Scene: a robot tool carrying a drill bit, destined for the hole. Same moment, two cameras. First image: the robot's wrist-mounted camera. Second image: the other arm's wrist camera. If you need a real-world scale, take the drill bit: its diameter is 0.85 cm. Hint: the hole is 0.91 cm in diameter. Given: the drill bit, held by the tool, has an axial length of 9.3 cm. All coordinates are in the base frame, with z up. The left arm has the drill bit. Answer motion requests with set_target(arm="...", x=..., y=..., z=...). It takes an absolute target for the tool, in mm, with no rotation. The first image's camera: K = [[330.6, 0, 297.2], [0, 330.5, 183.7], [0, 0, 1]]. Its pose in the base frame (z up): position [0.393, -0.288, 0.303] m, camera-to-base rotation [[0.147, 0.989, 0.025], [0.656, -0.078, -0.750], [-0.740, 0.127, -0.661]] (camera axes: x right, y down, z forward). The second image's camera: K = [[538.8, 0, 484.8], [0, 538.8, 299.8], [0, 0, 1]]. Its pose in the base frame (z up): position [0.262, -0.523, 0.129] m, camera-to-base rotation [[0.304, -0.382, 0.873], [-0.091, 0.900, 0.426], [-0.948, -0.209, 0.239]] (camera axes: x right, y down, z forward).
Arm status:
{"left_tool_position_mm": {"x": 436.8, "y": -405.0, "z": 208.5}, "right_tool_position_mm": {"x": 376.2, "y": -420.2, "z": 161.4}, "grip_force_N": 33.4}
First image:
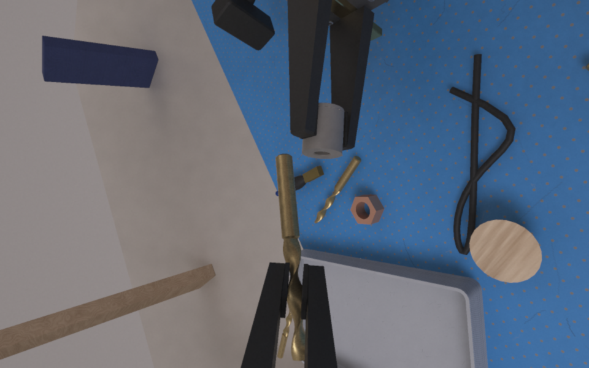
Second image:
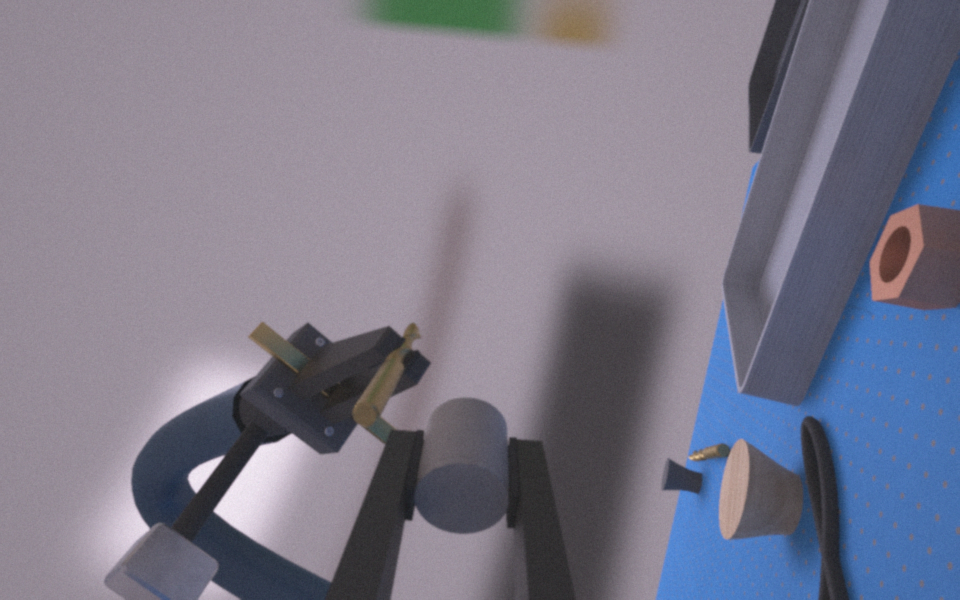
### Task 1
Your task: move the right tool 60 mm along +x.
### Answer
set_target(arm="right", x=436.2, y=-420.2, z=161.4)
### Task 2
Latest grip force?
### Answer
33.4 N
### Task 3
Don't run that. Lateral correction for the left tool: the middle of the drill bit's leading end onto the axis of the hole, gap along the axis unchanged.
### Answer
set_target(arm="left", x=445.8, y=-409.9, z=178.2)
